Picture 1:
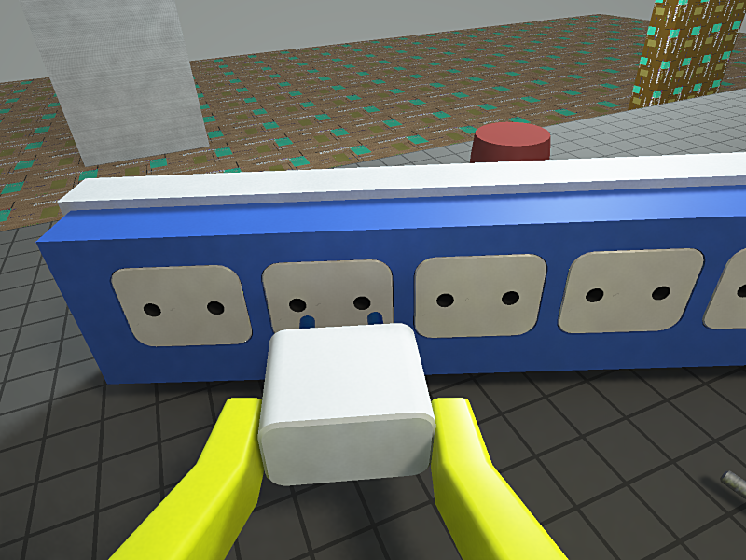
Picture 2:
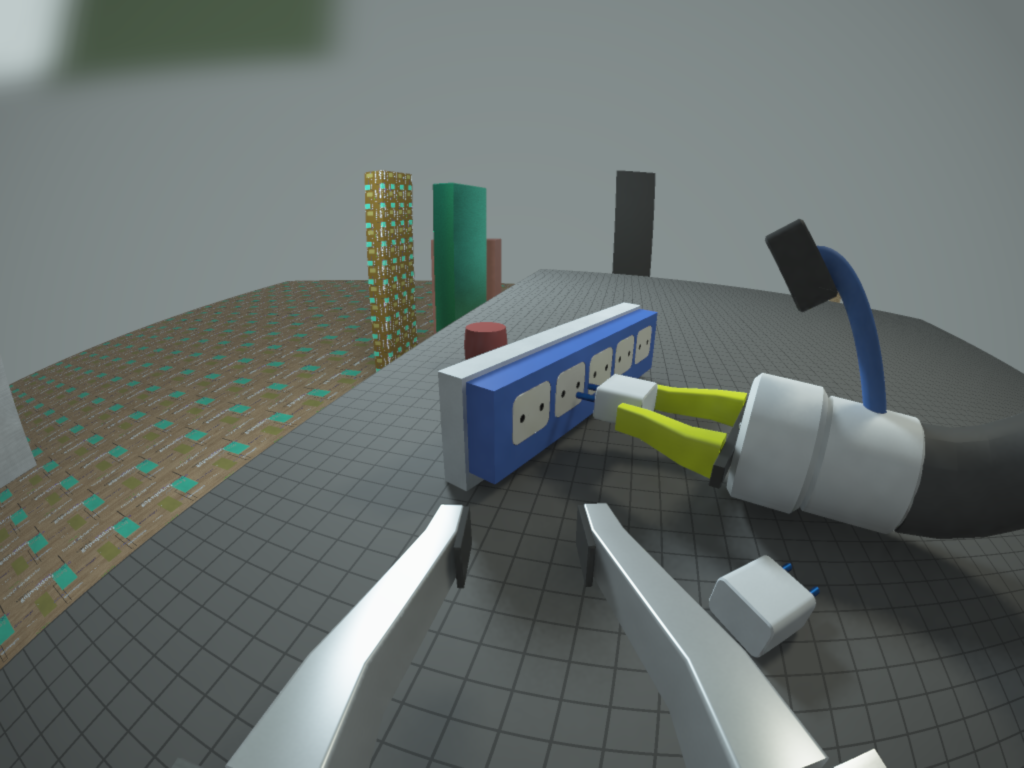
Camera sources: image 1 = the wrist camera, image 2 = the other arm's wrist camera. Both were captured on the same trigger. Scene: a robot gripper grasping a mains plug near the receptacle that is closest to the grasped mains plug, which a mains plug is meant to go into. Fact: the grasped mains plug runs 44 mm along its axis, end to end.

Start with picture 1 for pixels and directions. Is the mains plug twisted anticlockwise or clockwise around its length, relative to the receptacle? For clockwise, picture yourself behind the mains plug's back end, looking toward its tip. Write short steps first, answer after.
Across its tip, its midline runs from (300,320) to (381,316)
Matched to the receptacle, that would run from (300,322) to (381,314)
So it's rolled about 2° clockwise
So: Clockwise

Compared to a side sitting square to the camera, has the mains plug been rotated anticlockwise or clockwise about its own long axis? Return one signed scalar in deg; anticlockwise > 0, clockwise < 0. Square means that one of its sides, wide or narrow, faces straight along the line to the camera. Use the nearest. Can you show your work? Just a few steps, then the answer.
Across its tip, its midline runs from (300,320) to (381,316)
Square to the camera, that would run from (300,321) to (381,315)
So it's rolled about 0°
So: 0
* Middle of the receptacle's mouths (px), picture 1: (329,304)
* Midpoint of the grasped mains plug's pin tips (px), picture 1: (341,318)
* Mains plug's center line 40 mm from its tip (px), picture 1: (348,435)
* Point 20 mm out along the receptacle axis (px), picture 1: (324,351)
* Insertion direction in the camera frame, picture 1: [0.00, -0.57, 0.82]
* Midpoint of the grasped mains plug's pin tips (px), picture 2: (582,390)
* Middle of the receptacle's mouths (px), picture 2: (570,389)
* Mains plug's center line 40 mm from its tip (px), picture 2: (642,404)
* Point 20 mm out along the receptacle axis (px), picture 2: (598,397)
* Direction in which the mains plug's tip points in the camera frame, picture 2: [-0.85, -0.21, 0.49]
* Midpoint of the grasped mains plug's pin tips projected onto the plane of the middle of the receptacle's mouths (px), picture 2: (573,387)
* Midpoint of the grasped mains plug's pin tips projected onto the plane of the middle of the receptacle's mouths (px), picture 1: (342,304)
